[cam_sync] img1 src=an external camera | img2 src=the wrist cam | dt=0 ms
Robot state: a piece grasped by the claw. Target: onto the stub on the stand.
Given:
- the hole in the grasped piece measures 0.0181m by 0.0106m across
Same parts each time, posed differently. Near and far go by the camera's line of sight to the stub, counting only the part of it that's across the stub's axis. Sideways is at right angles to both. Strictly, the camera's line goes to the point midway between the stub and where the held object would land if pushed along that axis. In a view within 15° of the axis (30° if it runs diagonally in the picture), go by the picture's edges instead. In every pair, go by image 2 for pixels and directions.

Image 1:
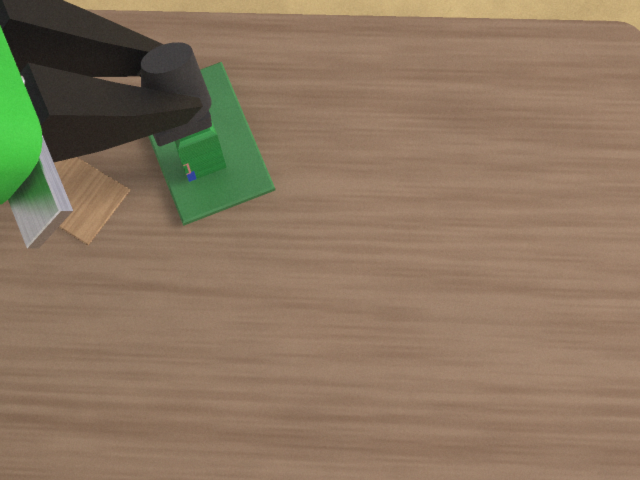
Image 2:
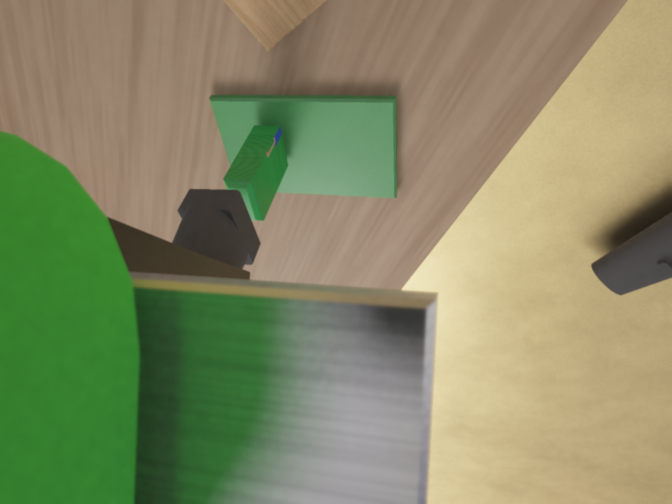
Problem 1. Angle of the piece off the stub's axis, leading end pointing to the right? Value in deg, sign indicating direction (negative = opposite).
-2

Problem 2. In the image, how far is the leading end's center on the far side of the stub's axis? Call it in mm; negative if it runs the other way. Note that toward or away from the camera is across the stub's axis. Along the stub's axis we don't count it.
-3.9

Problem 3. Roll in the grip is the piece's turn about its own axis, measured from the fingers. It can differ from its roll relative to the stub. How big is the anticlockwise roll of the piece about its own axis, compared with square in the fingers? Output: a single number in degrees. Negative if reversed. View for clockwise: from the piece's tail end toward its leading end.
0

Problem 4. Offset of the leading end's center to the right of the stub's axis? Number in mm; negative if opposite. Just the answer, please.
-2.4

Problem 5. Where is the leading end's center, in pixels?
(226, 217)

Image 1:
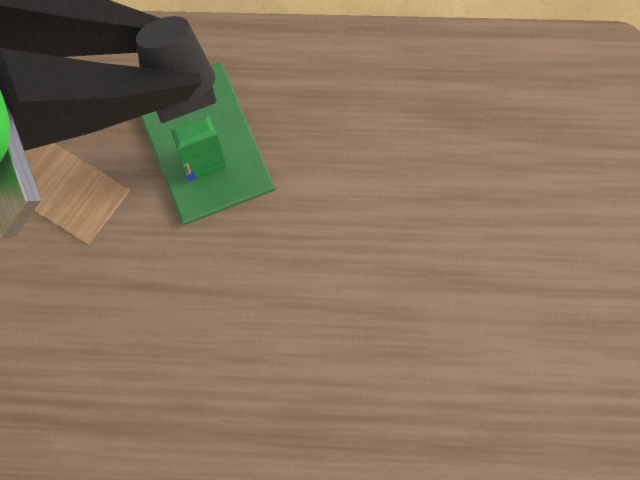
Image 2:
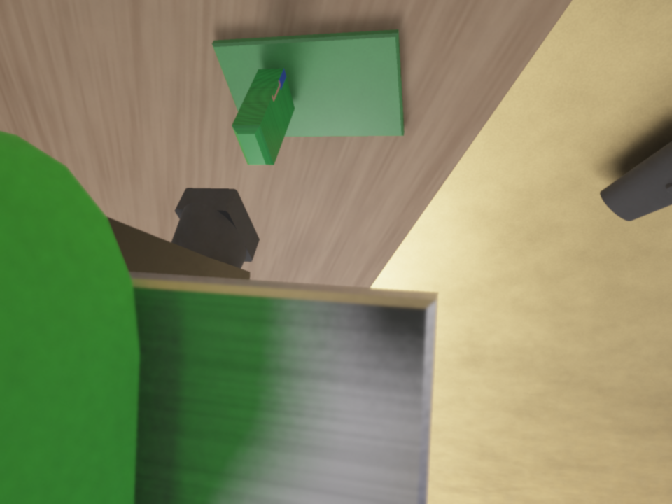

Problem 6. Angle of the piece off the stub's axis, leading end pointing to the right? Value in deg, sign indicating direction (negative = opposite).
0

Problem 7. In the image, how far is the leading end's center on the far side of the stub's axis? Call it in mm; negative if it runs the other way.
0.0

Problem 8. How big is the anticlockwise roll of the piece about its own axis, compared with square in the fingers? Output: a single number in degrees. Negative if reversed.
0

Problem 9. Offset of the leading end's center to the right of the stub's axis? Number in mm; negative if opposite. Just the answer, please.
0.0

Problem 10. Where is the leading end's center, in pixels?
(224, 215)

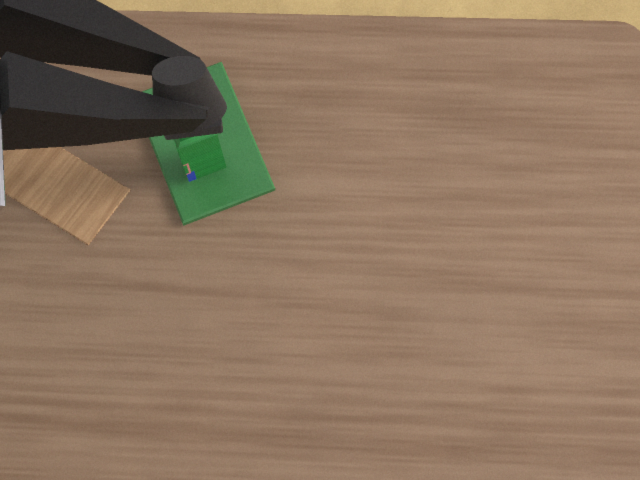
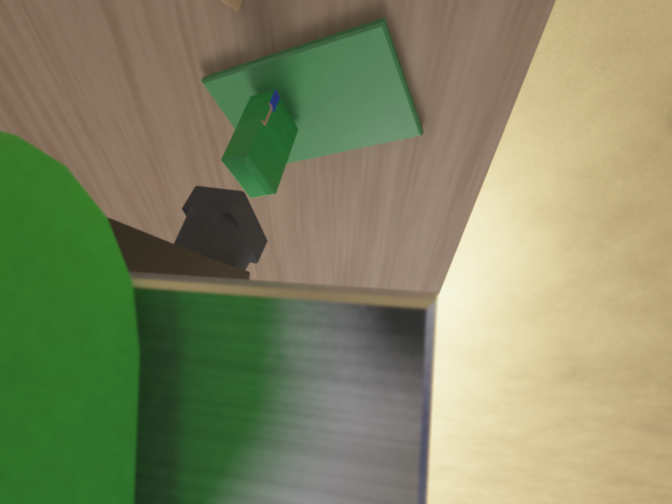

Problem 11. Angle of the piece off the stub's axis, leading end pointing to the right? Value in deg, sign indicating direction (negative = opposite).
5

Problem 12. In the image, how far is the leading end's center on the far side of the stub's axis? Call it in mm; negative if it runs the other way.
1.8

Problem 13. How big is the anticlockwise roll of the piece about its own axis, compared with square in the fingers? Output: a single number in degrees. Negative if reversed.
0

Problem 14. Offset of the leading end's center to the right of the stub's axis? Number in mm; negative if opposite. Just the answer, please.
-0.2

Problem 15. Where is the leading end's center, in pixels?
(233, 214)

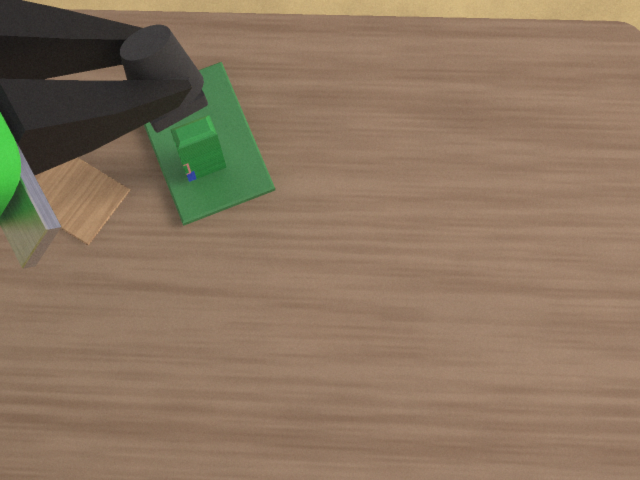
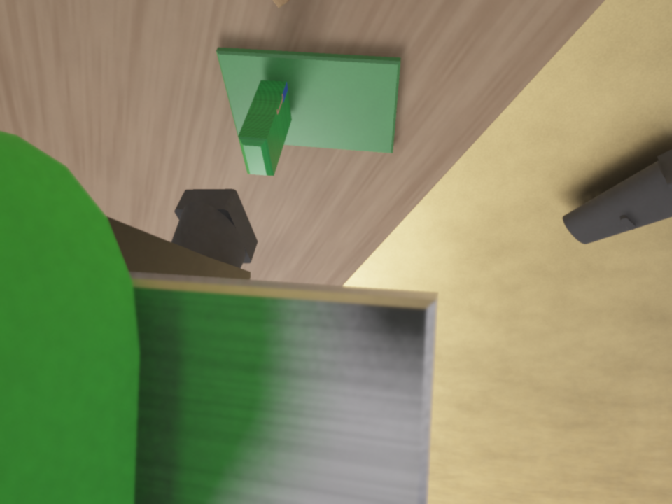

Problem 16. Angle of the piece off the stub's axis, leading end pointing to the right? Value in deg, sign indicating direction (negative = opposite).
1

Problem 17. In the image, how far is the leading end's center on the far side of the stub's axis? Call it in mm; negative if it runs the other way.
-3.3

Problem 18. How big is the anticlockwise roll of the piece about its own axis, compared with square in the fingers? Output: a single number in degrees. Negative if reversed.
0

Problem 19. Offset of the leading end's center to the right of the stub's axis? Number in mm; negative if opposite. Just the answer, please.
-3.4

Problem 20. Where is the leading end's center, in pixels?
(223, 217)
